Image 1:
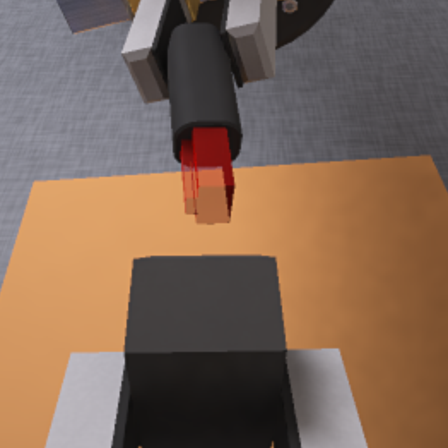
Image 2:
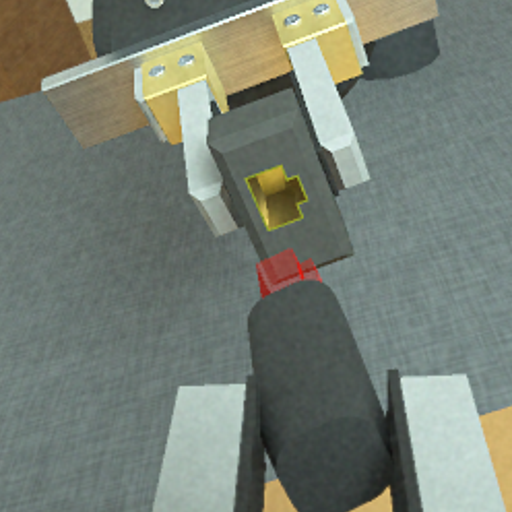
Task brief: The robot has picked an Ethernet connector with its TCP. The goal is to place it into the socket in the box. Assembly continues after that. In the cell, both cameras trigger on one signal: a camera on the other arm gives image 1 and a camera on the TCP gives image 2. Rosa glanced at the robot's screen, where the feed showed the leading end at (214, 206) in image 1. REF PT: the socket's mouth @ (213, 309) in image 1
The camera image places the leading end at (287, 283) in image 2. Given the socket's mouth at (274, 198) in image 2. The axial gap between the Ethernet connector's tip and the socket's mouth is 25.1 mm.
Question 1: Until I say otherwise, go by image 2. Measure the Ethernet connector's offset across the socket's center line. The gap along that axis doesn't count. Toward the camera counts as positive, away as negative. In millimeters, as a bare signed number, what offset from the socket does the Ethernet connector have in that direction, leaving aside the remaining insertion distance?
-3.9
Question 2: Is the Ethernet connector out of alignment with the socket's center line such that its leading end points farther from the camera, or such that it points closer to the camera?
Farther
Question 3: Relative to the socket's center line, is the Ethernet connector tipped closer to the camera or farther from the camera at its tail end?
Closer
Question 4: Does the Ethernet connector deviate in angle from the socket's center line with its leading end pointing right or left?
Left
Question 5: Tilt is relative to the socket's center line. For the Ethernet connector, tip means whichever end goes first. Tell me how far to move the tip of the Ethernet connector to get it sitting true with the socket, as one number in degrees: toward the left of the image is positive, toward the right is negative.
-3°
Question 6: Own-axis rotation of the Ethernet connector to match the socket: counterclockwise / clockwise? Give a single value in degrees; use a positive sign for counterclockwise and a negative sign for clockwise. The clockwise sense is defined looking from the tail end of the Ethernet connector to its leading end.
-3
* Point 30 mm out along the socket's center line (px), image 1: (210, 173)
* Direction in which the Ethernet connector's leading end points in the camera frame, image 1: [0.10, 0.76, -0.64]
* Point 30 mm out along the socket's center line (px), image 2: (286, 279)
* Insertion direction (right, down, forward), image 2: [-0.13, -0.38, 0.92]
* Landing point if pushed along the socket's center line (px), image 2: (278, 215)
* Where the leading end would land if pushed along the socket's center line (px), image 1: (218, 323)
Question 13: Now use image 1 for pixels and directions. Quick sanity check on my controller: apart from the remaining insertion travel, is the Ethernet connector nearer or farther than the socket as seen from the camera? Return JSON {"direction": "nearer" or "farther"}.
{"direction": "farther"}
